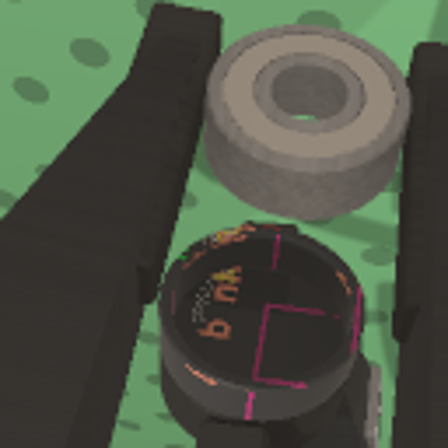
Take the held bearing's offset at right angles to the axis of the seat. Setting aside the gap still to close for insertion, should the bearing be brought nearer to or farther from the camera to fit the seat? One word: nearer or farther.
nearer
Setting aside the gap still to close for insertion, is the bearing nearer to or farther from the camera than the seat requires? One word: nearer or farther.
farther
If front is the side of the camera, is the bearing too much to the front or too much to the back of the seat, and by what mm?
Too much to the back, 7 mm.
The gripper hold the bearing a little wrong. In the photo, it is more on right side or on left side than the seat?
Right side
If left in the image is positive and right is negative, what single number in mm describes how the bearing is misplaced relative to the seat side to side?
-2 mm
